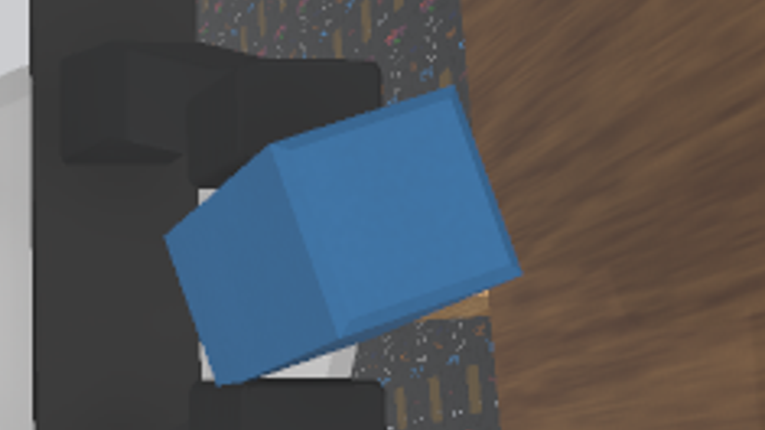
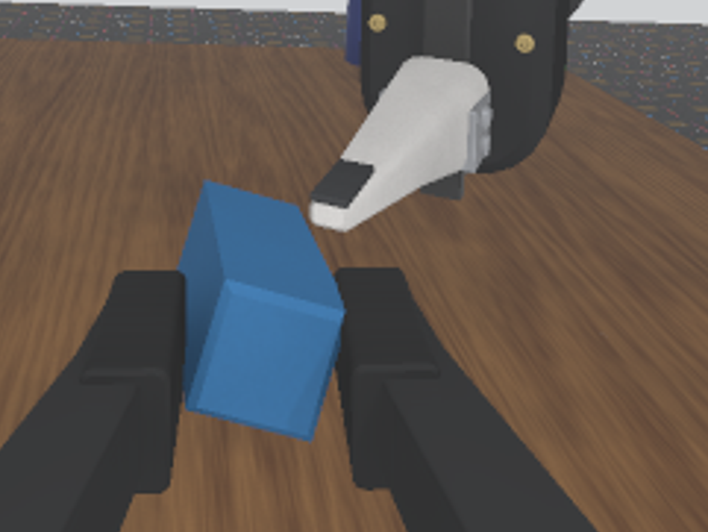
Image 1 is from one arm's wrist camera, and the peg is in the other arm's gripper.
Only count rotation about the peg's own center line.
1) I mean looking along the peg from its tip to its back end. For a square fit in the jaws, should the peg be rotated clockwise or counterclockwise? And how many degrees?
18° clockwise
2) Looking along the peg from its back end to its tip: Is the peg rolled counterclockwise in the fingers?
No
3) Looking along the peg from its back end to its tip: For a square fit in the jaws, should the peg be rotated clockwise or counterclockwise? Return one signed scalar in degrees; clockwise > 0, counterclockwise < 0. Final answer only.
-18
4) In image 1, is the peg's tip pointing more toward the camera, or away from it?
Toward
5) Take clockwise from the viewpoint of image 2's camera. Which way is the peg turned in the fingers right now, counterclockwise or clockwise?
Clockwise
